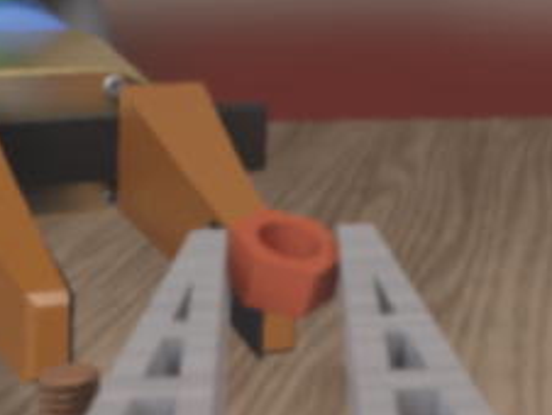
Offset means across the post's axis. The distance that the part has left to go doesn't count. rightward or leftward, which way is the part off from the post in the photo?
rightward

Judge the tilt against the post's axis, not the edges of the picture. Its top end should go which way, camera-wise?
Away from the camera.

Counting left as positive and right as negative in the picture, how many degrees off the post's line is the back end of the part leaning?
-14°
